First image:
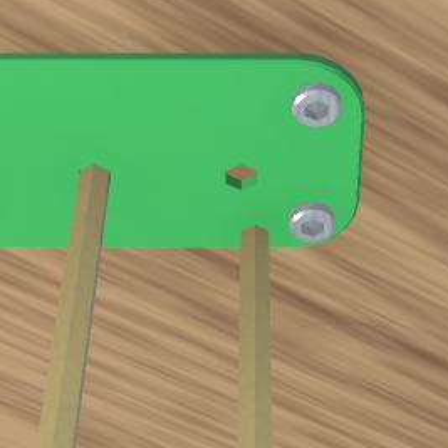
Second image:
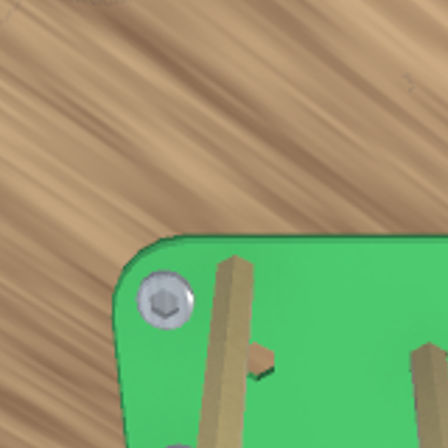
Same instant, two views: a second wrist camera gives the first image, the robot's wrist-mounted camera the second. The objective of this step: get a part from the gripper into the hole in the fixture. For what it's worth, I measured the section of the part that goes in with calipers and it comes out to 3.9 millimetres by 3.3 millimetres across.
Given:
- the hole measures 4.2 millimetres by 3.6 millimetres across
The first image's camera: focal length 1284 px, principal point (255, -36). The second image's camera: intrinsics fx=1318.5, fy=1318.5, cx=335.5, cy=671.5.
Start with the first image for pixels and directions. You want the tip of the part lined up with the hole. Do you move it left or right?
Left

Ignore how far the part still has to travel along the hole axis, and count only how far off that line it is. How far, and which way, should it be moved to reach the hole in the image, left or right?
2 mm left

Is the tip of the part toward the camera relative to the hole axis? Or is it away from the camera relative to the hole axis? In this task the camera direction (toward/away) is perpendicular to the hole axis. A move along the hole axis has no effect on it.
Away

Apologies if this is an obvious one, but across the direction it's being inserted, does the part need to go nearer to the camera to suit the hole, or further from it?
nearer

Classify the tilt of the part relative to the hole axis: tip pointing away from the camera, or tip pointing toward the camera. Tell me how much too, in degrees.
11° away

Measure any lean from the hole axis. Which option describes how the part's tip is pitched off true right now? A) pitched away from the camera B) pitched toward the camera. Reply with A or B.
A
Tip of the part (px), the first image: (254, 236)
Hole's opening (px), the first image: (241, 177)
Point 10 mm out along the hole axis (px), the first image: (241, 242)
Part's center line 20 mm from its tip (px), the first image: (254, 352)
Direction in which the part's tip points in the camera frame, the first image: [0.00, -0.41, 0.91]
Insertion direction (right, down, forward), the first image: [0.00, -0.57, 0.82]
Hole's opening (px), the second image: (255, 362)
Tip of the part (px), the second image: (235, 272)
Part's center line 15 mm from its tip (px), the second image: (226, 367)
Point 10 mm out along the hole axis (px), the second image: (250, 408)
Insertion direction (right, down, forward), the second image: [0.00, -0.61, 0.79]
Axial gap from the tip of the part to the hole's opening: 0 mm
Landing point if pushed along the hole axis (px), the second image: (236, 270)
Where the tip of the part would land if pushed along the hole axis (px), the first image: (254, 233)

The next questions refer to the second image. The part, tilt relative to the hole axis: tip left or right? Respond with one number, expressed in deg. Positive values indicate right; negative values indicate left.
-2

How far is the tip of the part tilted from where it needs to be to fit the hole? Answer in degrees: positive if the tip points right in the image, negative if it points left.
-2°

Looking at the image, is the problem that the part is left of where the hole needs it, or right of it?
It's left of it.

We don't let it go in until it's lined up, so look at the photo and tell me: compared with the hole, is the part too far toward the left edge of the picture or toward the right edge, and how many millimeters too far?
Toward the left edge, 3 mm
